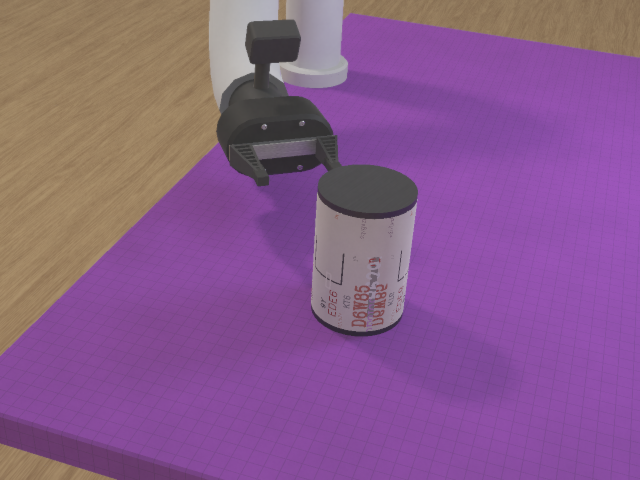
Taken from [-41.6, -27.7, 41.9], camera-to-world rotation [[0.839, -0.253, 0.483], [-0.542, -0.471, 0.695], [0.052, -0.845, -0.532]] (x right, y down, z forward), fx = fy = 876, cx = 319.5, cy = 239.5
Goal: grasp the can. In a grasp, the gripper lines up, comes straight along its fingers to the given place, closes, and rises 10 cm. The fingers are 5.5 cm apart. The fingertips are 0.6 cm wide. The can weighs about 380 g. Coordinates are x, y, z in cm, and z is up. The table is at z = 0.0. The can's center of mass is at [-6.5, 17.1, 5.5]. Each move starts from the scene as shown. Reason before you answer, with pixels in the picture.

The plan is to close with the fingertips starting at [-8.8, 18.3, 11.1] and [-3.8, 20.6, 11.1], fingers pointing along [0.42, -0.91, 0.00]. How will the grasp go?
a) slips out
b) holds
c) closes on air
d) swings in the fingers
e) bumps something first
Open fingertips: [333, 185] and [370, 158]
Their height above the table: 11.1 cm
Way in: a finger hits the can at [318, 182].
Answer: e

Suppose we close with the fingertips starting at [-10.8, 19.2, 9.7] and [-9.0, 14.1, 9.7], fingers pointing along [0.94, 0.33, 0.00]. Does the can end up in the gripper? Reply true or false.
Open fingertips: [302, 203] and [363, 229]
Their height above the table: 9.7 cm
Way in: clear.
The fingers overlap it by 0.4 cm from their tips.
They only catch its edge, so the first finger pushes it aside.
Answer: false
